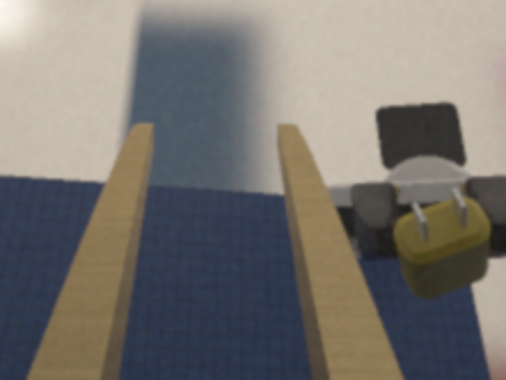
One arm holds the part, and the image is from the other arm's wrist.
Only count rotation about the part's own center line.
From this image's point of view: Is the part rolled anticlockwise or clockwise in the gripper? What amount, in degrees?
18° anticlockwise
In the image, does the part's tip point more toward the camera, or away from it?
toward
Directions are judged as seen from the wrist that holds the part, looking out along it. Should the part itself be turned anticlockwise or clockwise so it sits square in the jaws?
anticlockwise
